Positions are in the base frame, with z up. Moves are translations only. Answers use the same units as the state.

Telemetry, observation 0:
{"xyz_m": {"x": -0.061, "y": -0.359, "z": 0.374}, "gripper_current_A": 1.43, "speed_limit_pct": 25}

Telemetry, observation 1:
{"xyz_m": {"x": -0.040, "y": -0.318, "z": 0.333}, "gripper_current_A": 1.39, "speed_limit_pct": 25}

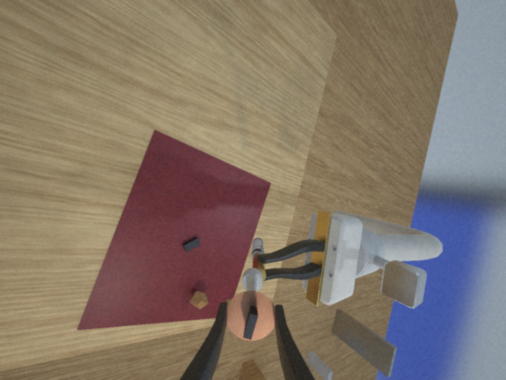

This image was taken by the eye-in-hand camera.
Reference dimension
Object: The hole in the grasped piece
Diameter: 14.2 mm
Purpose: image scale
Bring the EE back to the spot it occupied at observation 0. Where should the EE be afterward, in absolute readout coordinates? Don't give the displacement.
{"x": -0.061, "y": -0.359, "z": 0.374}
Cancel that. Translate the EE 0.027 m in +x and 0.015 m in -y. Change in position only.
{"x": 0.027, "y": -0.015, "z": 0.000}
